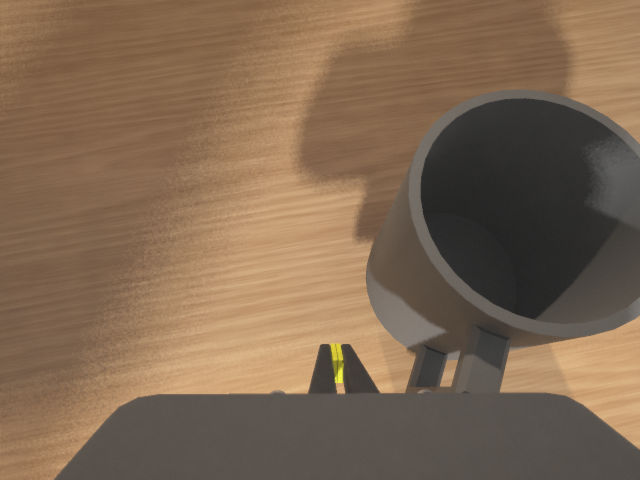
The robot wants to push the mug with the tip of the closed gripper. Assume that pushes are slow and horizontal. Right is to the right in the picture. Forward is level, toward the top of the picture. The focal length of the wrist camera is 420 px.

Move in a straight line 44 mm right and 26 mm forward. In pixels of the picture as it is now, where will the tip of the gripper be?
(444, 286)

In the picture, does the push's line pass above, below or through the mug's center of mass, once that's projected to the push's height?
Through it

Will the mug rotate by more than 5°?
No

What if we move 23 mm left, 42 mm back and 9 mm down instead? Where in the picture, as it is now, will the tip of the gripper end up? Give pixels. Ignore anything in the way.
(270, 475)
